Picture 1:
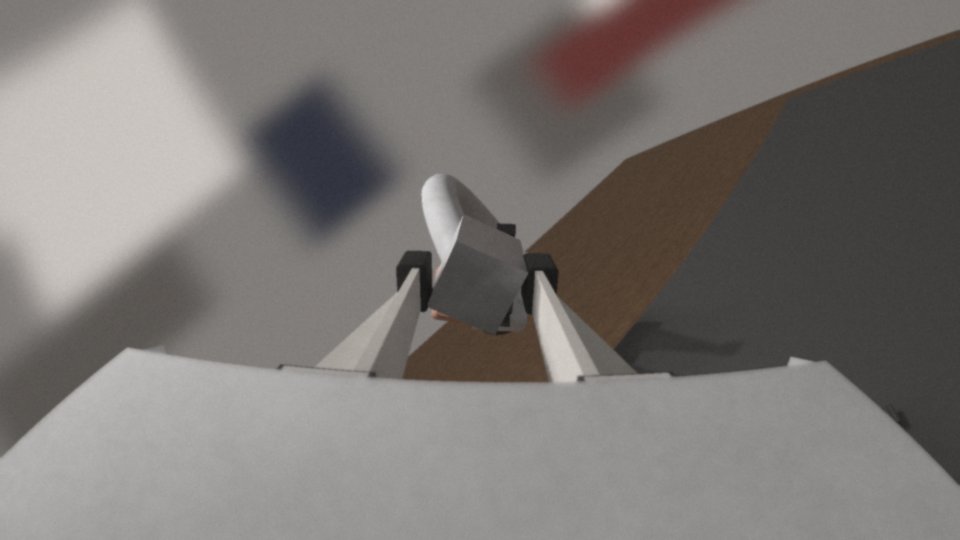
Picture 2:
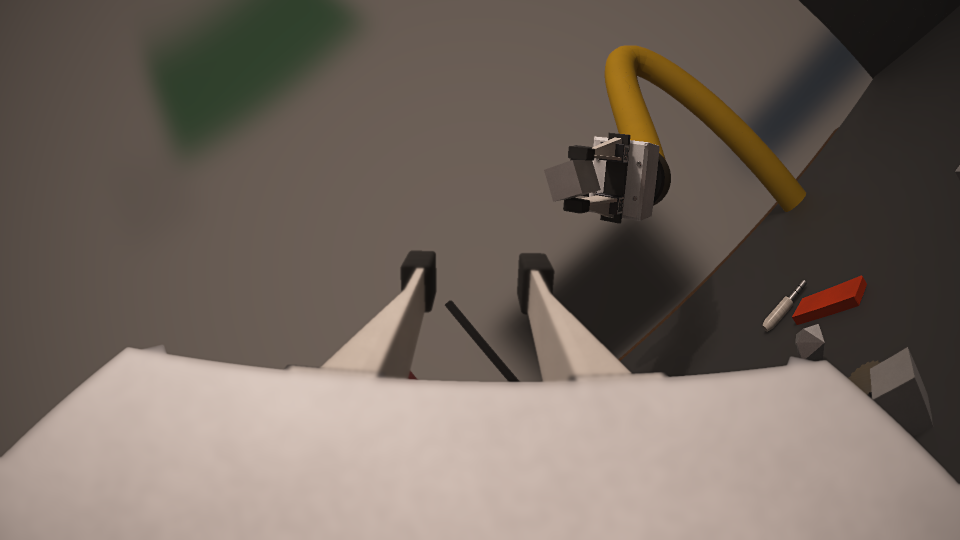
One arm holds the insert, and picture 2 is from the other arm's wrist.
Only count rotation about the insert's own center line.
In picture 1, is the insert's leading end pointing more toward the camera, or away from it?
Away
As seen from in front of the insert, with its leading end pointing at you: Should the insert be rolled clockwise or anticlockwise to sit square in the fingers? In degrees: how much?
23 degrees clockwise
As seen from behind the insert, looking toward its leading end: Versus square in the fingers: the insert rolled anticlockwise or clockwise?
Clockwise
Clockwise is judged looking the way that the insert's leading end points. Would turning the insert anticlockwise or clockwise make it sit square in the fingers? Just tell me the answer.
Anticlockwise
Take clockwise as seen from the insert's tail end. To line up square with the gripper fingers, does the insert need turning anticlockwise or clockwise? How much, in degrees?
23 degrees anticlockwise
